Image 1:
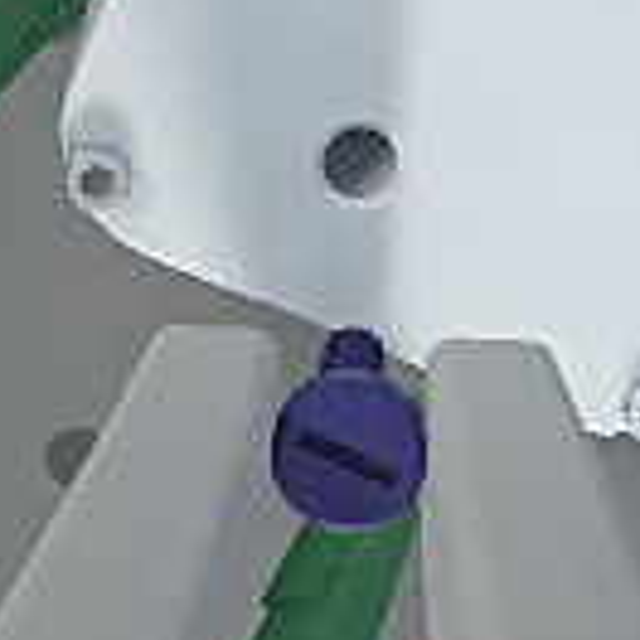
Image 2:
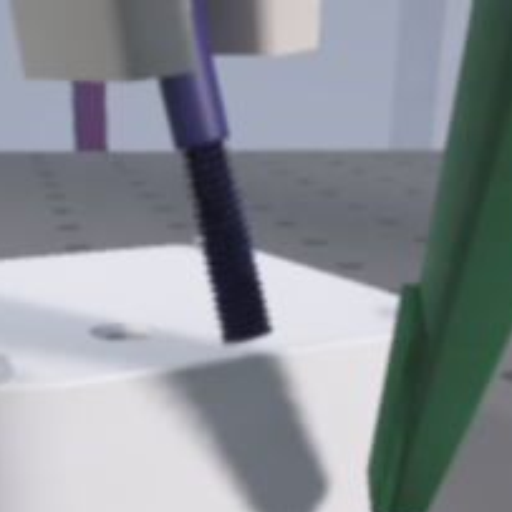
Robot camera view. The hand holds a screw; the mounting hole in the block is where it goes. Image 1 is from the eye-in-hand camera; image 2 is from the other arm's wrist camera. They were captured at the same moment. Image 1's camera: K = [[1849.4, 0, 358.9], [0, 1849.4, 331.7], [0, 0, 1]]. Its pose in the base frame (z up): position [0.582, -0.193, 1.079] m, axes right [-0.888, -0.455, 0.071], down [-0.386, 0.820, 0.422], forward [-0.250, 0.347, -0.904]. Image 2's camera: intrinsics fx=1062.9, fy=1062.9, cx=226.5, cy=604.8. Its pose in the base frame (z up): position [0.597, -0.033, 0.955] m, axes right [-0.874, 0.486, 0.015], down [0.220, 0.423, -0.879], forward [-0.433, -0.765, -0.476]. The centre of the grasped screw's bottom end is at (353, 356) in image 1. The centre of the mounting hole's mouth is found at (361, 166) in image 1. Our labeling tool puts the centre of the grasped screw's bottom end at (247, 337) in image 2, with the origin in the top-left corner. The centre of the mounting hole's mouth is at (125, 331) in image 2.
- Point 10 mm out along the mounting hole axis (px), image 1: (369, 206)
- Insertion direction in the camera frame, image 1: [-0.07, -0.42, 0.90]
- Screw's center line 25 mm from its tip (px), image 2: (189, 88)
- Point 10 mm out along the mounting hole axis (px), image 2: (122, 243)
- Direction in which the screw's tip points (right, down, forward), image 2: [0.24, 0.89, 0.39]
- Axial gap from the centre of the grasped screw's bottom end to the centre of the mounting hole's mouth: 2.2 mm
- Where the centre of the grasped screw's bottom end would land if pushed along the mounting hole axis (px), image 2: (247, 357)
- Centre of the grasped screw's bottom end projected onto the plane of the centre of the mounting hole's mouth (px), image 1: (351, 345)
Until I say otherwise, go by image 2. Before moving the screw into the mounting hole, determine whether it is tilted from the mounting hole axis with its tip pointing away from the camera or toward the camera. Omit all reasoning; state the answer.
Toward
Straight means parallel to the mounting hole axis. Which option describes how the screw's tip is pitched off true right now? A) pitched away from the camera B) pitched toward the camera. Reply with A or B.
B
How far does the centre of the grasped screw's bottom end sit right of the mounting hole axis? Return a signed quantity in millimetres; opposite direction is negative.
13.9
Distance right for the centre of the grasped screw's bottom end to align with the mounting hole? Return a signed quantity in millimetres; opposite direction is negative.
-13.9
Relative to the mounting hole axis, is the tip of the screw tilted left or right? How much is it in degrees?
Right, 14°
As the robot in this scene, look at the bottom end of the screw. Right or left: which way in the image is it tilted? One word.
right
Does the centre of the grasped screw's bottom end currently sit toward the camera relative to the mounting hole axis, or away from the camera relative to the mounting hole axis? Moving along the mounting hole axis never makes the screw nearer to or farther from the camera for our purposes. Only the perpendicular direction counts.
Toward
